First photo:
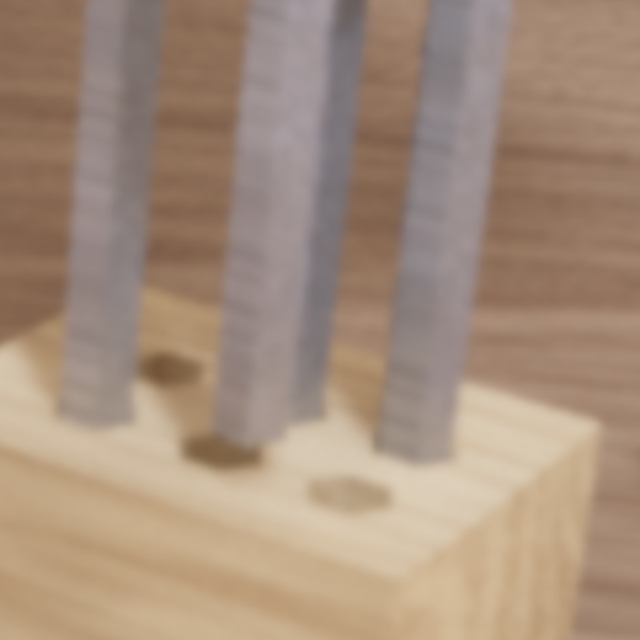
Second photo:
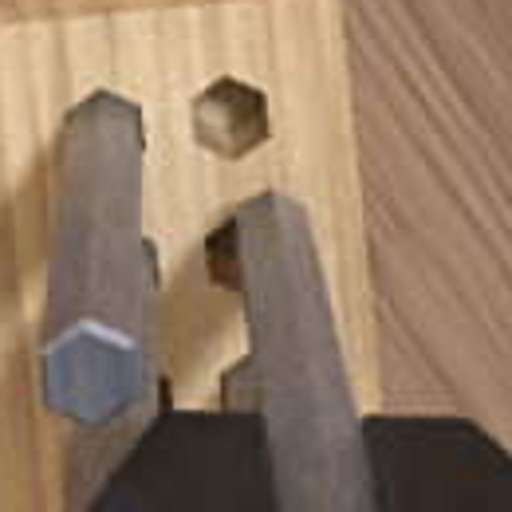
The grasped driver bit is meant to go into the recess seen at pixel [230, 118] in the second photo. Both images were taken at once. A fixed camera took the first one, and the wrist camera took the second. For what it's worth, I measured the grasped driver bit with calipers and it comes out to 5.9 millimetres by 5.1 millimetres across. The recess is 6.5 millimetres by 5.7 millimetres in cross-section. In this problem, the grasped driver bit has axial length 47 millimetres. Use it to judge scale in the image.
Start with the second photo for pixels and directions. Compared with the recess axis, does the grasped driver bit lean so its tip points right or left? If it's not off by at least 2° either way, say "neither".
neither

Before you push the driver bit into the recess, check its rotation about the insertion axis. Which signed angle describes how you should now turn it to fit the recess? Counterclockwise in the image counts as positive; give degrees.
+6.8°

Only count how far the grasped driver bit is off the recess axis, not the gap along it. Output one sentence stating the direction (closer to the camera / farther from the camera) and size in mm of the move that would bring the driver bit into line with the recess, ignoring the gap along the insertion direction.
Move it 7 mm closer to the camera.

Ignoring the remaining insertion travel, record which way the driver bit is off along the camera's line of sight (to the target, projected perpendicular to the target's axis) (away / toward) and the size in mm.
Away, 7 mm

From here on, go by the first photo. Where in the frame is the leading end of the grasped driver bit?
(250, 431)

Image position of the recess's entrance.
(349, 494)

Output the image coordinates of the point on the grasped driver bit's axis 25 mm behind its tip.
(284, 79)

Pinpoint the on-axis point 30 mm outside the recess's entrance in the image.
(398, 70)

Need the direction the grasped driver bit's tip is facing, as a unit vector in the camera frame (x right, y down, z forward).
[-0.02, 0.88, 0.48]

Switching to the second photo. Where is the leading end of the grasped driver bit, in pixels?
(270, 225)

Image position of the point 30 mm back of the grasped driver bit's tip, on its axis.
(307, 422)

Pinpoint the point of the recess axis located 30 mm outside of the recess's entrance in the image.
(254, 279)

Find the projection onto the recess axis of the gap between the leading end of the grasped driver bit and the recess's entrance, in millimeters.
3 mm

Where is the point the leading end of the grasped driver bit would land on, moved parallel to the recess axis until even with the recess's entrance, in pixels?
(267, 208)

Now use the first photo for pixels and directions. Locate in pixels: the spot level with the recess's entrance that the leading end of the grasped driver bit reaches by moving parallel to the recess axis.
(246, 475)

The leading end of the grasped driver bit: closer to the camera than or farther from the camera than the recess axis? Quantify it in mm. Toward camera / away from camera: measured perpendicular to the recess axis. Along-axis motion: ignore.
Farther, 1 mm

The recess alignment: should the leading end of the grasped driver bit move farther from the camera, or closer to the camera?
Closer
